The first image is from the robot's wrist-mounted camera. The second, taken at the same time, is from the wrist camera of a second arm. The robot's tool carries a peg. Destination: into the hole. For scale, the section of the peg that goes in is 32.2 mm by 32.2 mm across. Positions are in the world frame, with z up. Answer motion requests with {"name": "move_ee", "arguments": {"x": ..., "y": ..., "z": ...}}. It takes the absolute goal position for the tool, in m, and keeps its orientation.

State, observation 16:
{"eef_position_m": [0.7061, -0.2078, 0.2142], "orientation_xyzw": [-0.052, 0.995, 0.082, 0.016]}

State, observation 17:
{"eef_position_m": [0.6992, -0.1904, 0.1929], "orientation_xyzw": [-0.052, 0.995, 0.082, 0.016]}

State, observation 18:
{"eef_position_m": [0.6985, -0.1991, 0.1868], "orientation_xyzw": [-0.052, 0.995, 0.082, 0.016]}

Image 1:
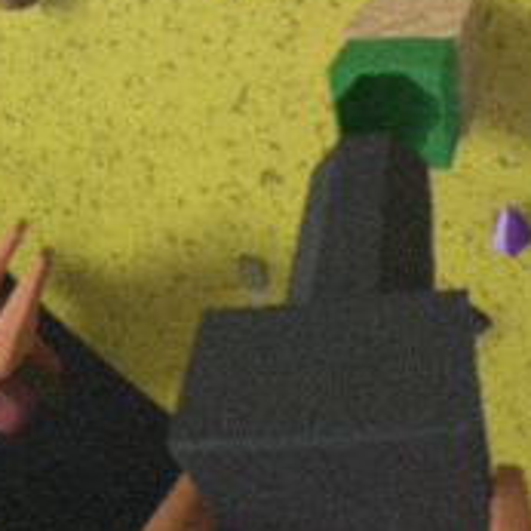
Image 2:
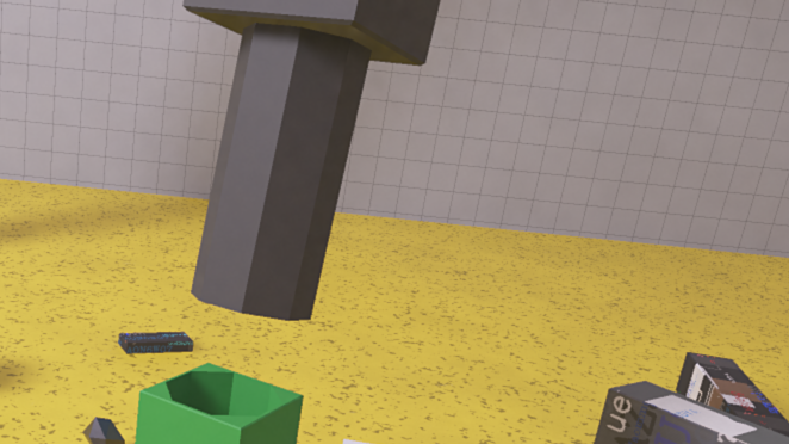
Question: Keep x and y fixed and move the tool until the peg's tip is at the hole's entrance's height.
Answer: {"name": "move_ee", "arguments": {"x": 0.6985, "y": -0.1991, "z": 0.1592}}
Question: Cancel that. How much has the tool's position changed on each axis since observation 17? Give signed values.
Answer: [-0.0007, -0.0087, -0.0061]
